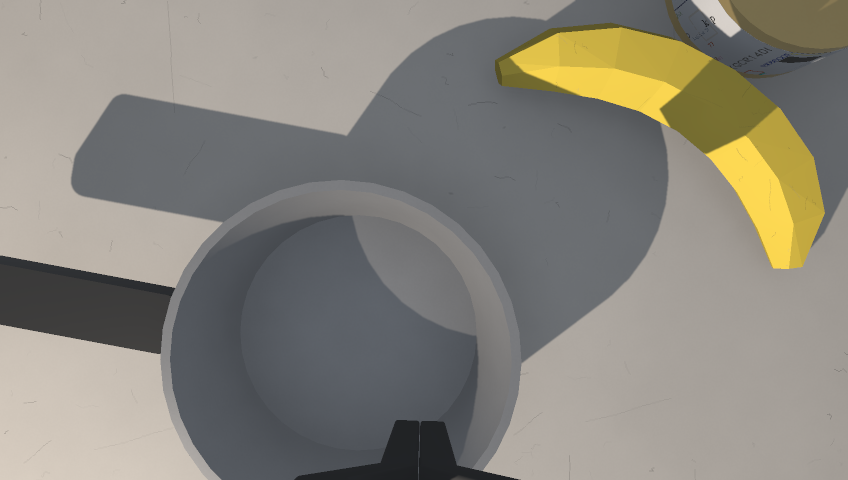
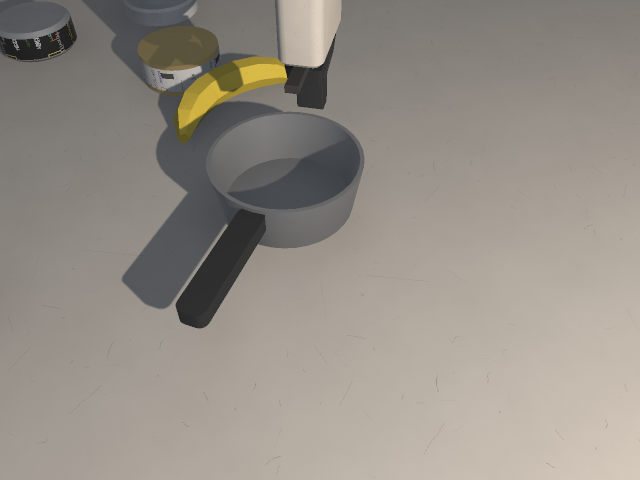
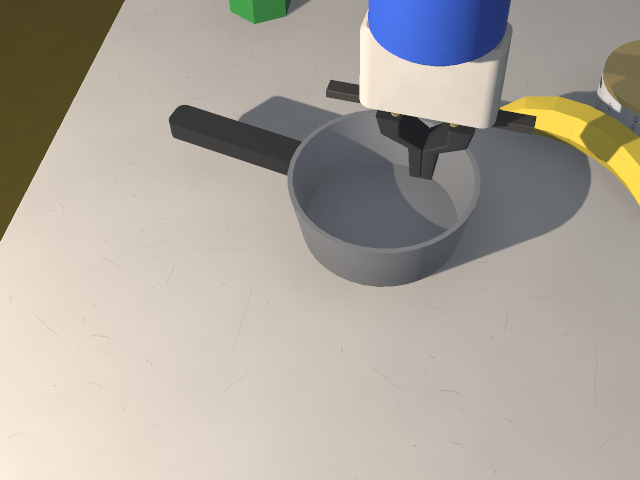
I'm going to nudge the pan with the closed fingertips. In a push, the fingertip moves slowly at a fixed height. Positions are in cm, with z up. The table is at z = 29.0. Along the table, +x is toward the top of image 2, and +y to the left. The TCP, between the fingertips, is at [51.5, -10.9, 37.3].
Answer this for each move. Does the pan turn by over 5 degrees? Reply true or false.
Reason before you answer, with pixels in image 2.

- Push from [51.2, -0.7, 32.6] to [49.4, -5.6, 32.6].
Center of mass: [283, 190]
Path: [194, 152] to [248, 166]
The line of the push goes through the center of mass.
That leaves almost no lever to turn it.
Answer: false
